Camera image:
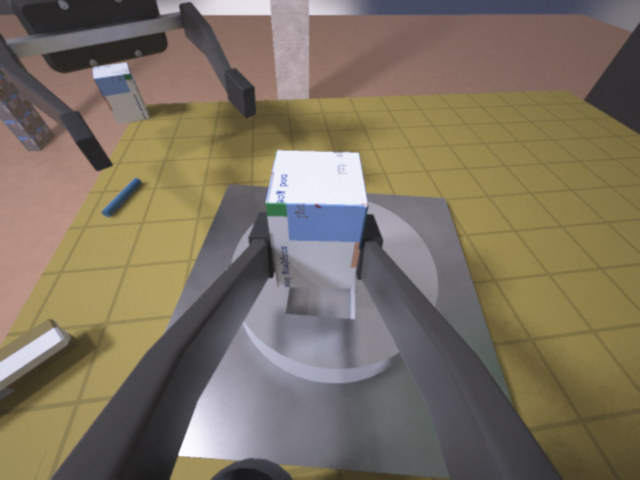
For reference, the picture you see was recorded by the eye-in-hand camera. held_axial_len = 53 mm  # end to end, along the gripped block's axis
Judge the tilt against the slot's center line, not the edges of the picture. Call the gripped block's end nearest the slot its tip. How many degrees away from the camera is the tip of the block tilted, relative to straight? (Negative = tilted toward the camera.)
-3.2°
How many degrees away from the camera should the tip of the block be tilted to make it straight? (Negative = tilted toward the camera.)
3.2°
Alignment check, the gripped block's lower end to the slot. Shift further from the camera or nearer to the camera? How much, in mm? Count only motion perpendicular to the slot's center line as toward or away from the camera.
nearer, 0.4 mm
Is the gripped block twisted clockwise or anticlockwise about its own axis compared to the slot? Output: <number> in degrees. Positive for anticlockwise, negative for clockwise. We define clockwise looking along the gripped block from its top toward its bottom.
3.5
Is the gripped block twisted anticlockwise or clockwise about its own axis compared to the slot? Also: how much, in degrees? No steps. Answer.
anticlockwise, 3.5 deg
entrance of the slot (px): x=322, y=286
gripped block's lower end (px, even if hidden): x=315, y=259
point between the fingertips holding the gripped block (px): x=316, y=232
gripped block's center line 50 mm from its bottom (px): x=317, y=181
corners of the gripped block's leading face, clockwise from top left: x=284, y=234, x=346, y=236, x=351, y=288, x=278, y=286
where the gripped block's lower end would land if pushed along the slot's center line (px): x=314, y=285
